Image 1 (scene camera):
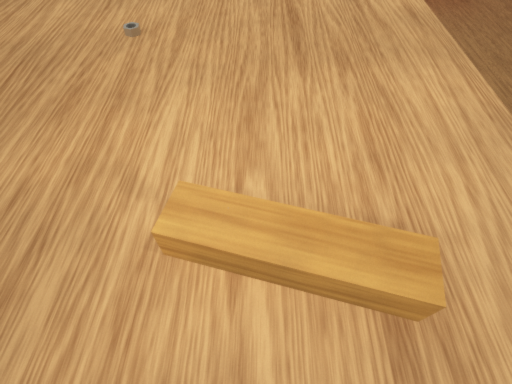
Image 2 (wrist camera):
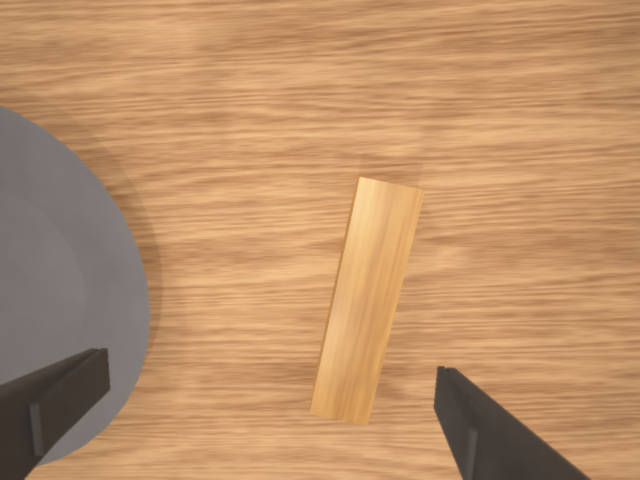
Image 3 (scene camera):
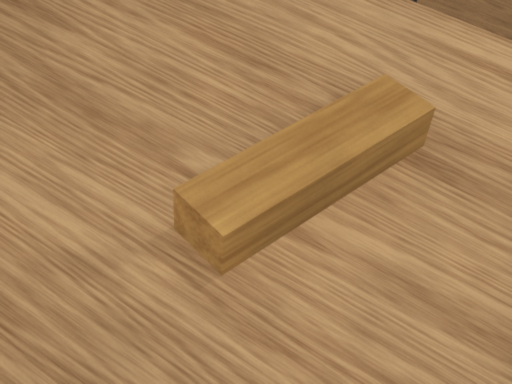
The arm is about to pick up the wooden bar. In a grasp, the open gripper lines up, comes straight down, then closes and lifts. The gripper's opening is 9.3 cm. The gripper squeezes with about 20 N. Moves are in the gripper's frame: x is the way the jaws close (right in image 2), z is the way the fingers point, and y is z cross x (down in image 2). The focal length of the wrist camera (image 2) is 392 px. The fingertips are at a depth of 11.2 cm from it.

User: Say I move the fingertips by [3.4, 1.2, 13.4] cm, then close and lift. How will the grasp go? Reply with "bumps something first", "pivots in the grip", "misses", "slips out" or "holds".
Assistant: holds
